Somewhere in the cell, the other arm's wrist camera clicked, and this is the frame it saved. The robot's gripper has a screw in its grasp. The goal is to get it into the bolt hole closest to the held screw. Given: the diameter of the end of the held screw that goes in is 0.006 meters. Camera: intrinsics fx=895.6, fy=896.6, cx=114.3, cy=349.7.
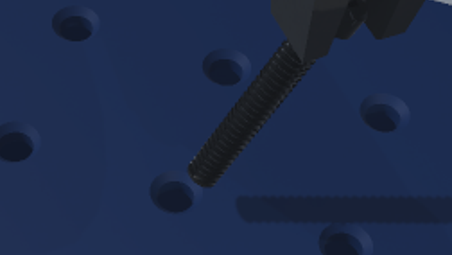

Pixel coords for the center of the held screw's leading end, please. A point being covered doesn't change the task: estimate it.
(200, 176)
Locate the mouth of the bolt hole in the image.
(176, 192)
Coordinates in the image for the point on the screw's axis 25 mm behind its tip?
(285, 68)
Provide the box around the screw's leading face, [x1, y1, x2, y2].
[186, 163, 214, 188]
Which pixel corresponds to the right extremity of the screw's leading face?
(214, 183)
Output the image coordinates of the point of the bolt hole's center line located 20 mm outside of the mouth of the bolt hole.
(186, 120)
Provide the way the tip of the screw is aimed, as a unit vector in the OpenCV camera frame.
[-0.46, 0.53, 0.71]
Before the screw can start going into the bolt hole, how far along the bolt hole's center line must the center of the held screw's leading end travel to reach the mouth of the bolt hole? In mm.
8 mm
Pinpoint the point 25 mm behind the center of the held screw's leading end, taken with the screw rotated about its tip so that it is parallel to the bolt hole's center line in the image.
(218, 75)
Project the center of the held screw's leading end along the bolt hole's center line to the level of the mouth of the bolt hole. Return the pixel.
(195, 202)
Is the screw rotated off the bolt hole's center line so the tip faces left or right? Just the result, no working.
left
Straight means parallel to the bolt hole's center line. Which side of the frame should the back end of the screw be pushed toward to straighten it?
Left
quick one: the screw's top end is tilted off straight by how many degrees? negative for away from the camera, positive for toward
-16°
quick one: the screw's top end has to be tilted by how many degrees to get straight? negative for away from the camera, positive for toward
+16°
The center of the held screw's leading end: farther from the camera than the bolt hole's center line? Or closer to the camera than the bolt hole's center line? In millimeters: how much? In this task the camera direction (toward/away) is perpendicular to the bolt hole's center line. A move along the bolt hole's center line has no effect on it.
closer, 2 mm
